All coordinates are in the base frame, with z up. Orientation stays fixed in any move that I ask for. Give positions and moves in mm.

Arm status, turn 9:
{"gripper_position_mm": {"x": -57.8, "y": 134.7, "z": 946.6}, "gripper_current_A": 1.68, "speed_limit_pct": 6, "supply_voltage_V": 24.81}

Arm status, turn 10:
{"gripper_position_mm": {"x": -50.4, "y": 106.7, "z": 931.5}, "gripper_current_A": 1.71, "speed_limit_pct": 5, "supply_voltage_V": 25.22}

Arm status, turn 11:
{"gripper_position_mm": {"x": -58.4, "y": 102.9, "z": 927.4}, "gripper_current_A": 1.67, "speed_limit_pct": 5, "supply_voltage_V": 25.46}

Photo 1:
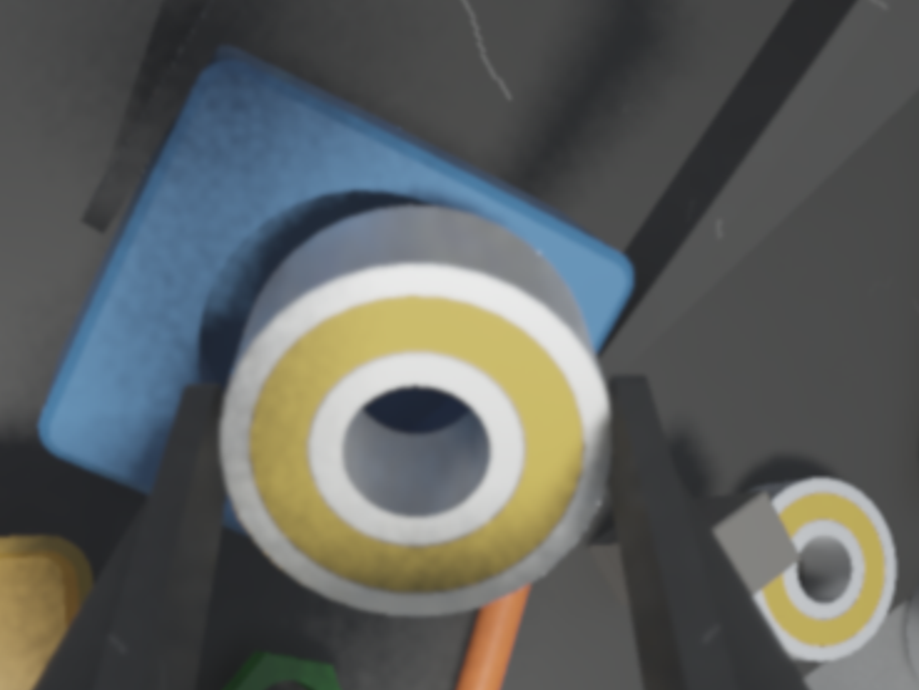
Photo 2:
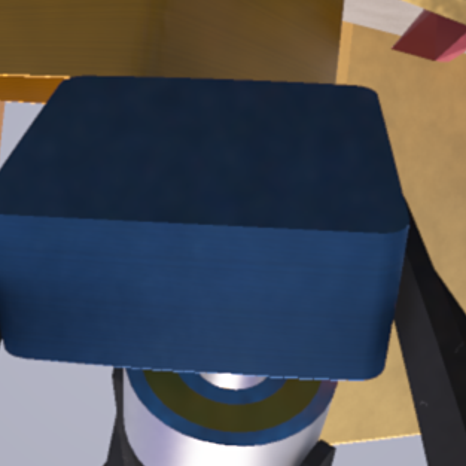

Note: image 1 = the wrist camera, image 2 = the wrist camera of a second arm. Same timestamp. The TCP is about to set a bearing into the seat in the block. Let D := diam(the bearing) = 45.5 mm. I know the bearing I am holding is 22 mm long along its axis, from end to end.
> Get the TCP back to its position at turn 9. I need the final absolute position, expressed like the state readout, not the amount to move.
{"x": -57.8, "y": 134.7, "z": 946.6}
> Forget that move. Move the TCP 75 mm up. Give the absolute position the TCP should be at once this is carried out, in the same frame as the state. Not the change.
{"x": -58.4, "y": 102.9, "z": 1002.4}
